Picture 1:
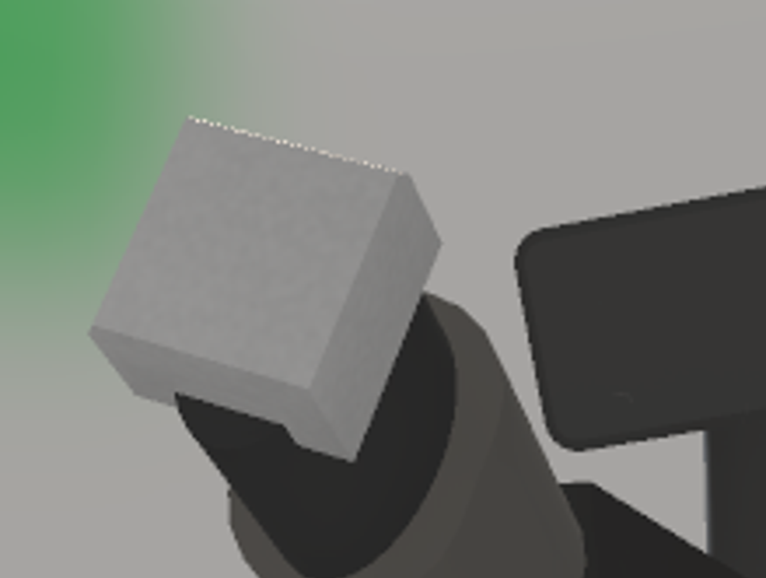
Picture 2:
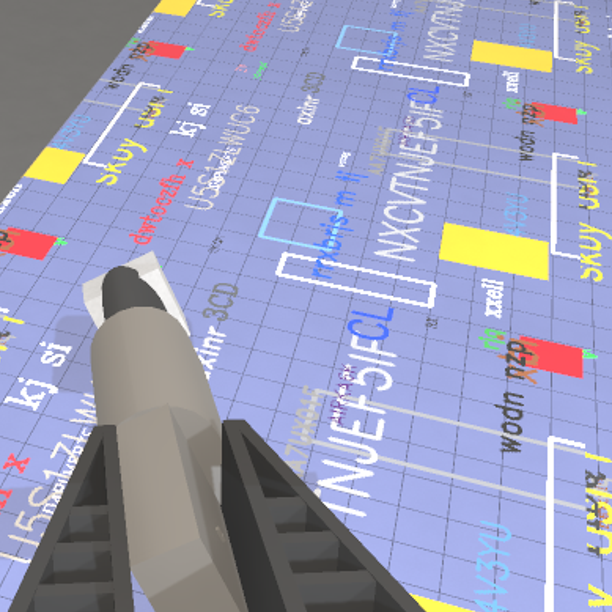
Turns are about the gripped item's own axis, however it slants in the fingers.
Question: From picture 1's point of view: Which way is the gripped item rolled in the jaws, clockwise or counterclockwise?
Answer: clockwise

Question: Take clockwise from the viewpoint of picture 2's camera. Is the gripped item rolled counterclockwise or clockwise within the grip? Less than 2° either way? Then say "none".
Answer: counterclockwise
